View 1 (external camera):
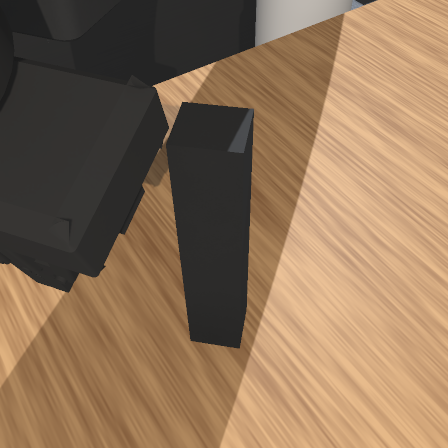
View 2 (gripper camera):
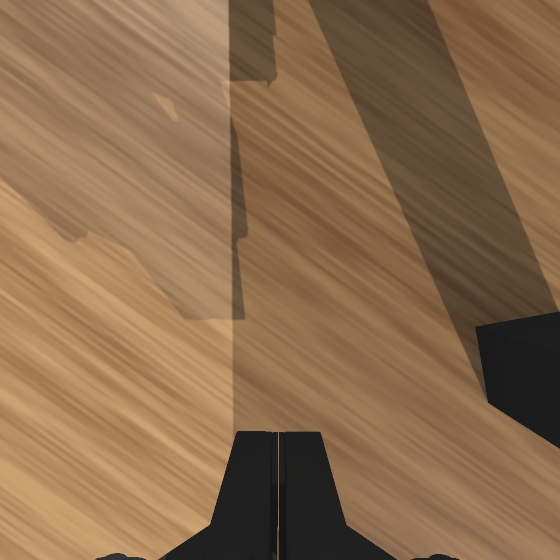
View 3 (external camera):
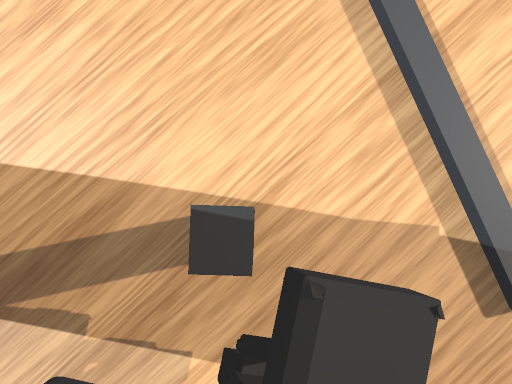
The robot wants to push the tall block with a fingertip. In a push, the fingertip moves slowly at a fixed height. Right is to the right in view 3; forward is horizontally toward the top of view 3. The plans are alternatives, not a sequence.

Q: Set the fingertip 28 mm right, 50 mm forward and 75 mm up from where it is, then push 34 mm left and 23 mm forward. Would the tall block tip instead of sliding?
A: Yes.

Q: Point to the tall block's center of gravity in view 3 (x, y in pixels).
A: [231, 233]

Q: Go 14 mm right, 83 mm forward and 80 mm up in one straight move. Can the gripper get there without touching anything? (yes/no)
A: no

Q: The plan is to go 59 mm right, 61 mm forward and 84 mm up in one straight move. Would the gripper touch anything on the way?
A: No.
